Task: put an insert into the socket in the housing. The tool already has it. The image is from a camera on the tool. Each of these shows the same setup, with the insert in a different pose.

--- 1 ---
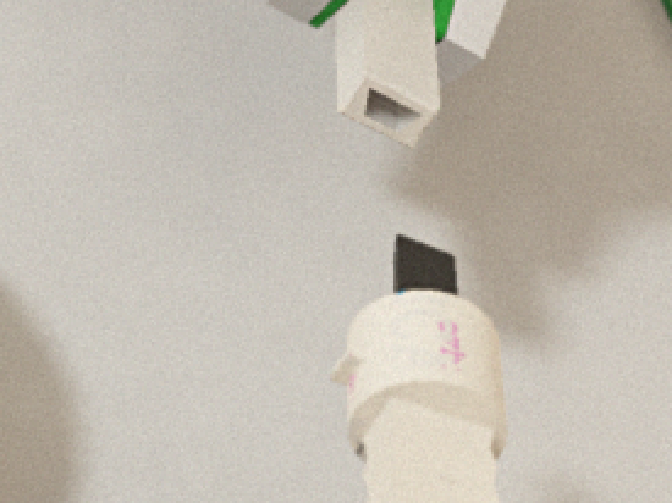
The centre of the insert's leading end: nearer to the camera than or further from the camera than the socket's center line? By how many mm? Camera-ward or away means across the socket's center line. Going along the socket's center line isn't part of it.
3.0 mm nearer

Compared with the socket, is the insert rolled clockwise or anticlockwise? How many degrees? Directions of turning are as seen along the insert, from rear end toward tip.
5 degrees anticlockwise

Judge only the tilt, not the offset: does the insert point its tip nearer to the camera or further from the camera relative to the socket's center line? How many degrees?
0 degrees
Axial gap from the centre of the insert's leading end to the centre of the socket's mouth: 25.1 mm

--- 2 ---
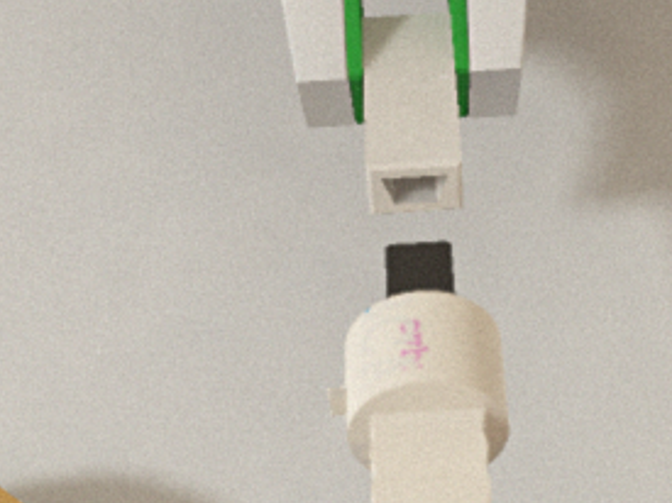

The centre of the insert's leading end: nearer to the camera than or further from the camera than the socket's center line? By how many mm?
0.0 mm

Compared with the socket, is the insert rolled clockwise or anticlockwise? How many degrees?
0 degrees

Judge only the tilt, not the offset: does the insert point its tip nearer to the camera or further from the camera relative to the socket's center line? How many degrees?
0 degrees
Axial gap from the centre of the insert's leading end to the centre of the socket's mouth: 8.8 mm

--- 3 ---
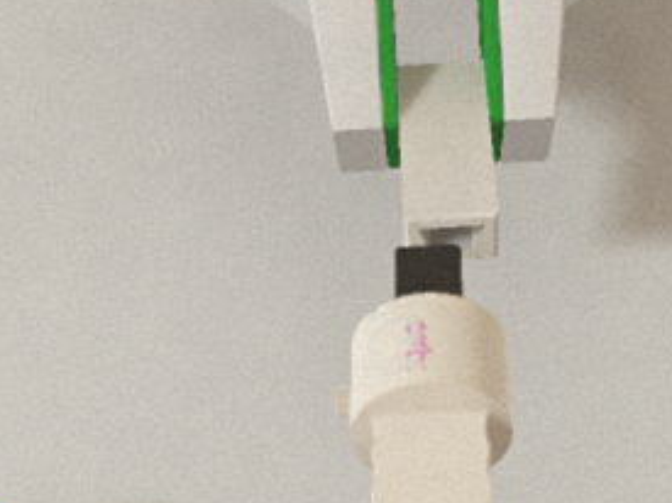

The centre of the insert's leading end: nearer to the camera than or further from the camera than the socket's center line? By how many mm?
3.5 mm nearer

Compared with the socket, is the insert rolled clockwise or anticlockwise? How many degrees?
0 degrees

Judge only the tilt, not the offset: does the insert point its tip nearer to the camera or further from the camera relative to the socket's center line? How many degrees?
1 degree further
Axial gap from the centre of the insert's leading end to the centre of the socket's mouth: 6.1 mm

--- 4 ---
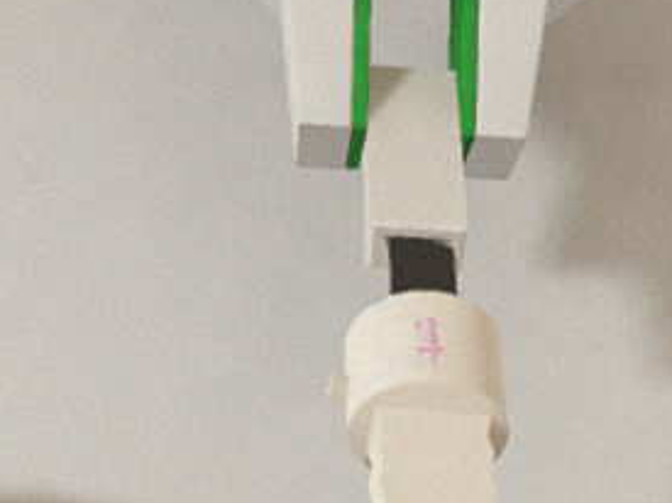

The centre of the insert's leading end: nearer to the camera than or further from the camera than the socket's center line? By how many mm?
1.5 mm nearer

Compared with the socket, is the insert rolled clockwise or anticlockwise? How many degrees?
4 degrees clockwise

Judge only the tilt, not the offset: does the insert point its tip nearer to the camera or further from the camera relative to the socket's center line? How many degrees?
0 degrees
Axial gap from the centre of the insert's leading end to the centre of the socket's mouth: 2.1 mm
